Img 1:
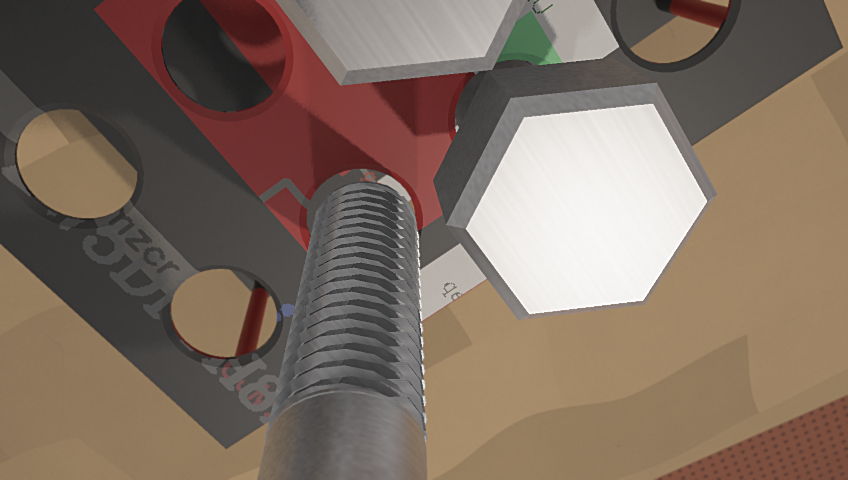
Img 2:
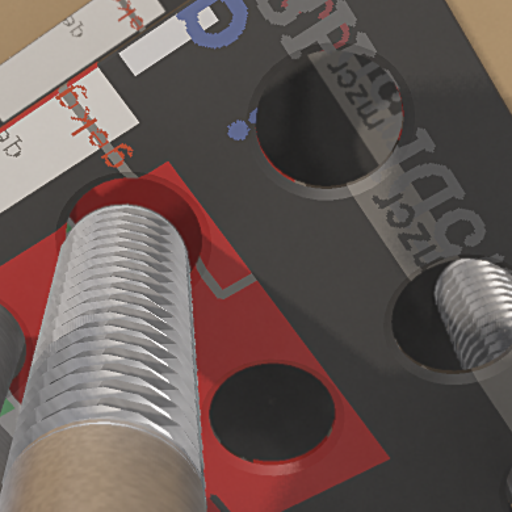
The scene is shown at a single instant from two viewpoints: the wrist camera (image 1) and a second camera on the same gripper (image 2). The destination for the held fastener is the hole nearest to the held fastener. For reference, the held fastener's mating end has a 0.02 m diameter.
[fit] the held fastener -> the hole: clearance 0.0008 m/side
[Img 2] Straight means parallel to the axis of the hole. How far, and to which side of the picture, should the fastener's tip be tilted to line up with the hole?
3° to the right
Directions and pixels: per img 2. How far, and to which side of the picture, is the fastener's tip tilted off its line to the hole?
3° to the left
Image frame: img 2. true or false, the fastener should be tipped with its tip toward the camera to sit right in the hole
true
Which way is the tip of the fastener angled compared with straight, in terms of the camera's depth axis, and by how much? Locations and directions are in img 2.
Away from the camera, 6°
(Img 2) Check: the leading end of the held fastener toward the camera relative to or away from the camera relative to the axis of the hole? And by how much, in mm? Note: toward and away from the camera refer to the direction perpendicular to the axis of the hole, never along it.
Away, 1 mm
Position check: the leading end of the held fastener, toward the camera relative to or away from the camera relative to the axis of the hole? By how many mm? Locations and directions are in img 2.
Away, 1 mm
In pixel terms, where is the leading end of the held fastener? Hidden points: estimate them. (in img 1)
(366, 226)
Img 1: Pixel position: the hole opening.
(361, 222)
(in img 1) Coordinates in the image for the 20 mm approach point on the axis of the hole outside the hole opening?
(362, 267)
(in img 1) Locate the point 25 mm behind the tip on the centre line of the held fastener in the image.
(359, 299)
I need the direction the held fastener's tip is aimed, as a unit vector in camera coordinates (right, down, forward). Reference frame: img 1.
[-0.03, -0.49, 0.87]
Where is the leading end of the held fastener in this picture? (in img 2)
(124, 262)
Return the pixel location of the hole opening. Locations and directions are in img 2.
(133, 243)
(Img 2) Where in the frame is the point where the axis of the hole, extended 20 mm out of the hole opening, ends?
(120, 311)
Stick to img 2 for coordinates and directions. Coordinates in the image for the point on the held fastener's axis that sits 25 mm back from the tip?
(117, 342)
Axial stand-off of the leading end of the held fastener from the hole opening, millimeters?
4 mm
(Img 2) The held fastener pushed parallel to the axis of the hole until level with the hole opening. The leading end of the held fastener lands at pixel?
(127, 249)
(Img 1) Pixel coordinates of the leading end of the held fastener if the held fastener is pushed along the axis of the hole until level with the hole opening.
(366, 217)
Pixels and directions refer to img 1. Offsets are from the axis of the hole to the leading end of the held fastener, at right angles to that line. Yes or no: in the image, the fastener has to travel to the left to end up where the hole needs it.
Yes
